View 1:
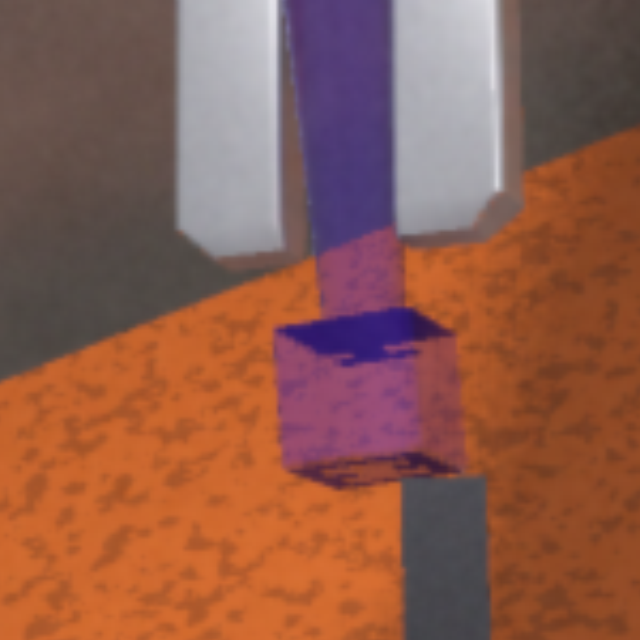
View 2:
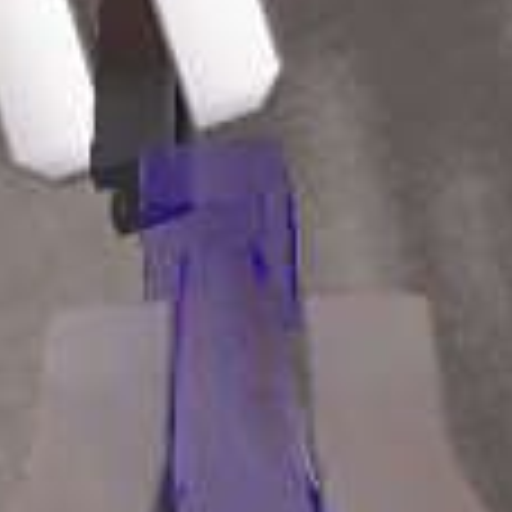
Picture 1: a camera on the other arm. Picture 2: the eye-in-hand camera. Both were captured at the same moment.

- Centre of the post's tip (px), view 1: (444, 486)
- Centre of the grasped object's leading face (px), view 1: (376, 471)
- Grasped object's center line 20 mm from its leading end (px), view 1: (352, 171)
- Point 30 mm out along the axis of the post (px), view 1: (431, 41)
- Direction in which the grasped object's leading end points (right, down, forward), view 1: [0.09, 0.98, -0.16]
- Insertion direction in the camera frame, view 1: [0.04, 0.98, -0.21]
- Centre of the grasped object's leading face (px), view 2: (214, 206)
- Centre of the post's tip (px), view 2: (142, 192)
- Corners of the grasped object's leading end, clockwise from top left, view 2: (136, 144), (283, 134), (289, 266), (146, 276)
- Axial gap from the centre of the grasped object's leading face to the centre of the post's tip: 1.6 mm
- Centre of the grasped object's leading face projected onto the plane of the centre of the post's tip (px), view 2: (214, 194)
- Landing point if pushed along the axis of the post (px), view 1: (377, 495)
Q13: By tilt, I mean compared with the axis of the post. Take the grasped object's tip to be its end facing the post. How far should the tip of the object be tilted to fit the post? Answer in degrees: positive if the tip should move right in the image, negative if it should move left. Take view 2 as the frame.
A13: +1.9°
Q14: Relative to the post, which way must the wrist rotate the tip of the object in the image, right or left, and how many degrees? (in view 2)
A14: Right, 1.9 degrees
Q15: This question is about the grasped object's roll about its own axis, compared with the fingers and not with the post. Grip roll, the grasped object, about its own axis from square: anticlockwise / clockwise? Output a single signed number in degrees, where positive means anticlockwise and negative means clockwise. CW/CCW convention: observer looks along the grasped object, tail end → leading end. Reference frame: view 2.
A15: 0.1
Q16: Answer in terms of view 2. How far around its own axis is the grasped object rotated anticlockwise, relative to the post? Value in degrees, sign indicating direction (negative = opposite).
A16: -18.1
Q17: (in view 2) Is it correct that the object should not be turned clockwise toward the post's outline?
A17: Yes
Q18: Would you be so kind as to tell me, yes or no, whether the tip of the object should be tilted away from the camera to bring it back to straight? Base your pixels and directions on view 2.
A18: No
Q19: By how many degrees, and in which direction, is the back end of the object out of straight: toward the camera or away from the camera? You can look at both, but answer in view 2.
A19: 3.4°, toward the camera
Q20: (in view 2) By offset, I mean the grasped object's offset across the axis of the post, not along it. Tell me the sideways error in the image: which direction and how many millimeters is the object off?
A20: Right, 4.7 mm
